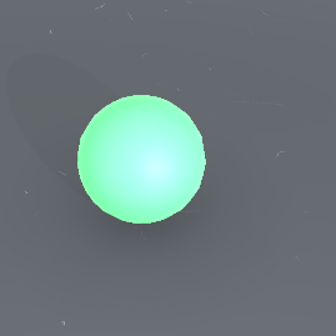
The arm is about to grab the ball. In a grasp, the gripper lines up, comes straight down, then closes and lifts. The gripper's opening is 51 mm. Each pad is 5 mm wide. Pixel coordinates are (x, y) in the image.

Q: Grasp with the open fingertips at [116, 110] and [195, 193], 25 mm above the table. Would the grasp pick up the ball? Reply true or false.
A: true
